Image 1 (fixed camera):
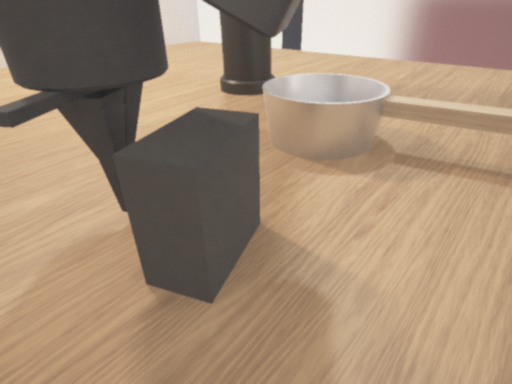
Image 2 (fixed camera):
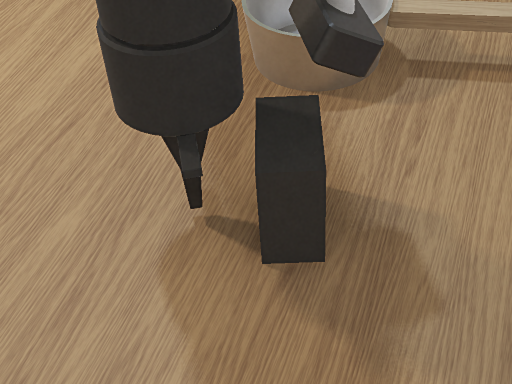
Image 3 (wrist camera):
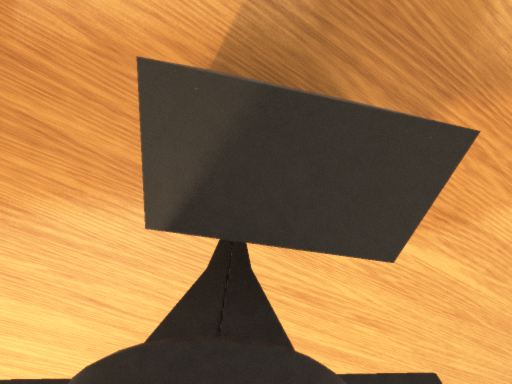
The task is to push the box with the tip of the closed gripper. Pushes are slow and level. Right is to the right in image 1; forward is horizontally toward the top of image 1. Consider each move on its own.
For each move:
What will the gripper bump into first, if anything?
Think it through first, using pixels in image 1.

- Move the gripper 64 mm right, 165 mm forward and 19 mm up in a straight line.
Path of the gripper's tip: (131, 209) to (236, 107)
Height above the table: 10 mm to 29 mm
Nothing is in the way.
Answer: Nothing

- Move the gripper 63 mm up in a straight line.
Path of the gripper's tip: (131, 209) to (108, 118)
Height above the table: 10 mm to 73 mm
Nothing is in the way.
Answer: Nothing
